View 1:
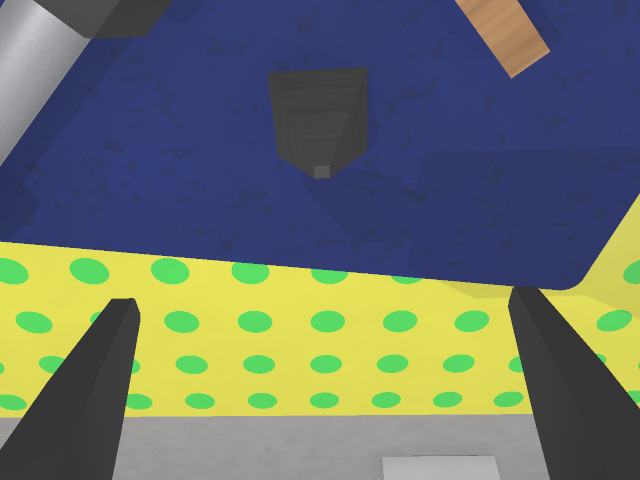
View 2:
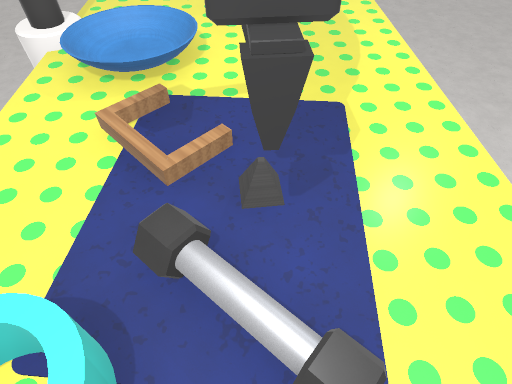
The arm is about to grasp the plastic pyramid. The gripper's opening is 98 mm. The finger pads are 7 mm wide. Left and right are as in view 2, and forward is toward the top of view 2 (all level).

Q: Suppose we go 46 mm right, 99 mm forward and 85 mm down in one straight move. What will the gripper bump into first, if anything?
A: Nothing
